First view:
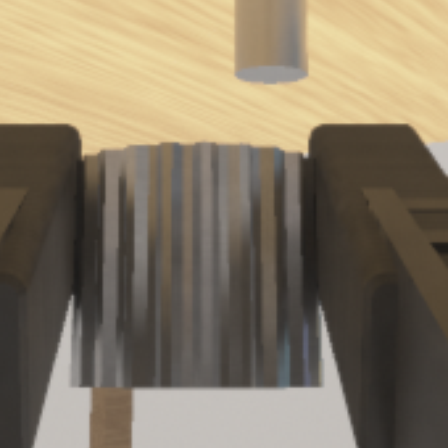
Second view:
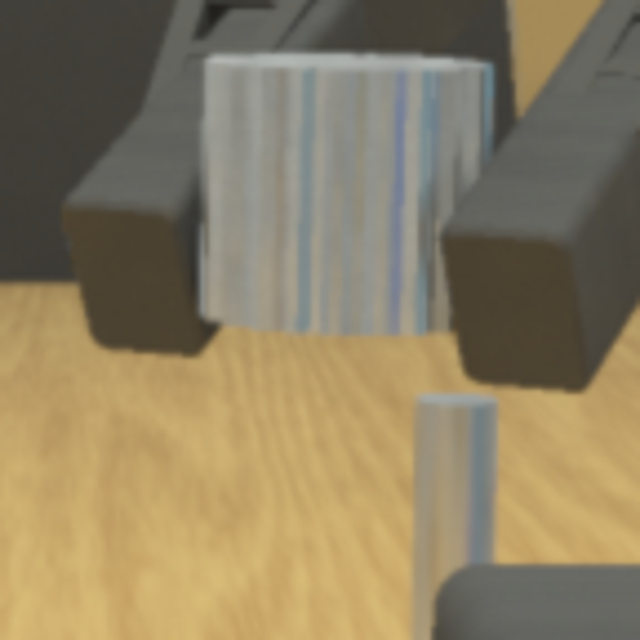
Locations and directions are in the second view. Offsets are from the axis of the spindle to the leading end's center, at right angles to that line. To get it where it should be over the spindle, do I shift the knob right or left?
right
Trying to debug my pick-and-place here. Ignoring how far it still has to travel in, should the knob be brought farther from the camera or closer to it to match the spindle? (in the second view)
Farther
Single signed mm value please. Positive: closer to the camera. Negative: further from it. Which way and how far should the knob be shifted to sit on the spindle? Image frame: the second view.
-4
